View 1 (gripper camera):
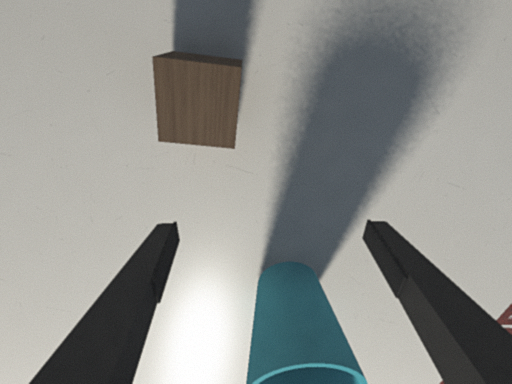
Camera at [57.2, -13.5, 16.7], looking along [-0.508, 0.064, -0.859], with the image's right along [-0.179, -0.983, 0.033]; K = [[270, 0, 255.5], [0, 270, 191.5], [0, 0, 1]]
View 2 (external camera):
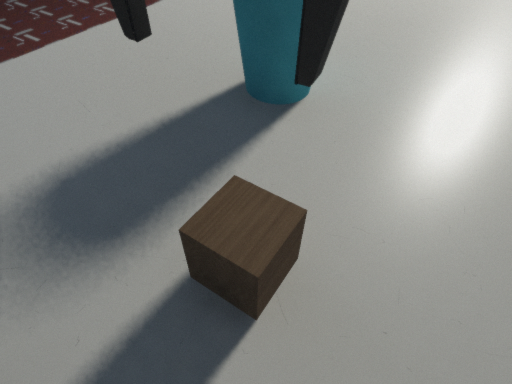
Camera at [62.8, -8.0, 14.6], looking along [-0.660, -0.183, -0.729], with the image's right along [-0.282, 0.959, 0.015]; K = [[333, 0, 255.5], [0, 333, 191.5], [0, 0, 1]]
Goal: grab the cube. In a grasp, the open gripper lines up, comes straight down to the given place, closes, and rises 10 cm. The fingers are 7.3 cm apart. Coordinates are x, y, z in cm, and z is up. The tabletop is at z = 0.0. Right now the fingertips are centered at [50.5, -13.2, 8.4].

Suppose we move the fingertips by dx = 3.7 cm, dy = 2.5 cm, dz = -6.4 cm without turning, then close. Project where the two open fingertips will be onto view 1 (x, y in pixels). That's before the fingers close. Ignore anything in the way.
[135, 108] and [273, 108]

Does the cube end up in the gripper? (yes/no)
yes

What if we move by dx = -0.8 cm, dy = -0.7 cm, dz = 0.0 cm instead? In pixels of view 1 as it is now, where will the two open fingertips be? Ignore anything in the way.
[202, 243] and [381, 241]

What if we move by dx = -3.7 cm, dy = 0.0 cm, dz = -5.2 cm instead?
[215, 222] and [331, 221]

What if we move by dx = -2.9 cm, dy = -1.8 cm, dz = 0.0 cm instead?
[239, 275] and [402, 272]

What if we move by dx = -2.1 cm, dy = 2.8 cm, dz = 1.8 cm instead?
[114, 315] and [306, 310]
